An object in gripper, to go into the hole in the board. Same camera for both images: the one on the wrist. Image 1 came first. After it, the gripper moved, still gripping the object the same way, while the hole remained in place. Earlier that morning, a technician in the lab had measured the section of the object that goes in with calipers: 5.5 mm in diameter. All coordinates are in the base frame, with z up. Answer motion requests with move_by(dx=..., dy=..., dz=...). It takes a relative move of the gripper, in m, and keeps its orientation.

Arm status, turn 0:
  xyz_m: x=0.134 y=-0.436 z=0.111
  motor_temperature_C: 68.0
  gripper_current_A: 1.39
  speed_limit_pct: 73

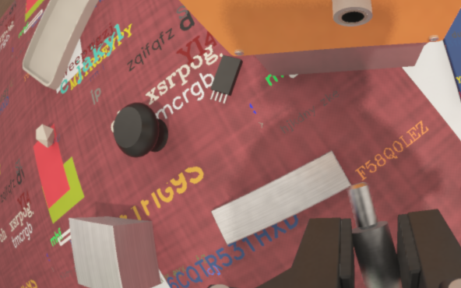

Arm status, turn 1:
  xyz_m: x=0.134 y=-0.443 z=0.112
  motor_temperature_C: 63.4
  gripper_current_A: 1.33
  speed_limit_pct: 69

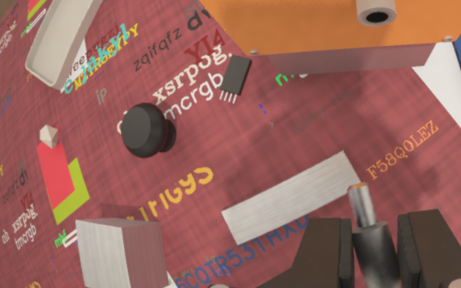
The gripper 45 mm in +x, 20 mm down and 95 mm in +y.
move_by(dx=0.045, dy=0.095, dz=-0.020)
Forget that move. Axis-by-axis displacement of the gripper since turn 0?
x=0.000 y=-0.007 z=0.001
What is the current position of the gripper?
x=0.134 y=-0.443 z=0.112
